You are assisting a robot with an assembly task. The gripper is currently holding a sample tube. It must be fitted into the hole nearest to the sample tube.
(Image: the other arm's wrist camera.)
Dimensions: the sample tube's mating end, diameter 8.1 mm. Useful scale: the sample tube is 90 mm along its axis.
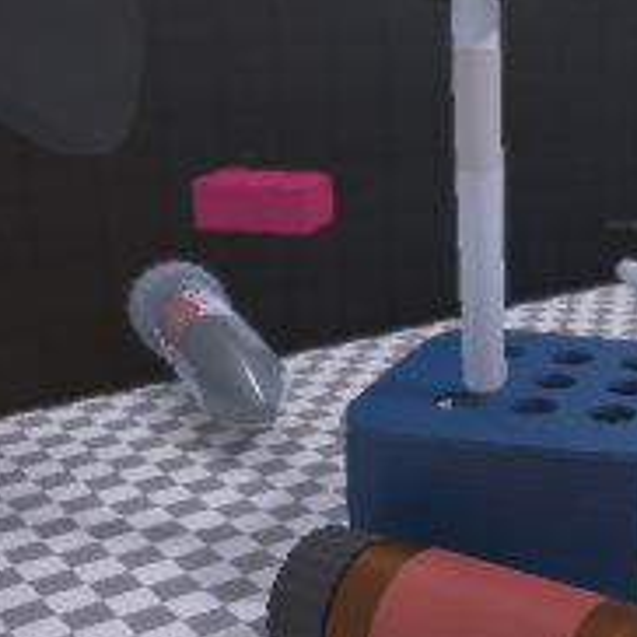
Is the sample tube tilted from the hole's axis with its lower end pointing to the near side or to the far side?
Far side
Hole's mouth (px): (458, 399)
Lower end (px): (484, 382)
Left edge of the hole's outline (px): (433, 400)
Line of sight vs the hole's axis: 70 deg
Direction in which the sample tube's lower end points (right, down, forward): [-0.02, 0.92, 0.39]
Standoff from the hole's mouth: 3.6 mm
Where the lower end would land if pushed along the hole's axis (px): (484, 400)
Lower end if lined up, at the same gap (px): (458, 382)
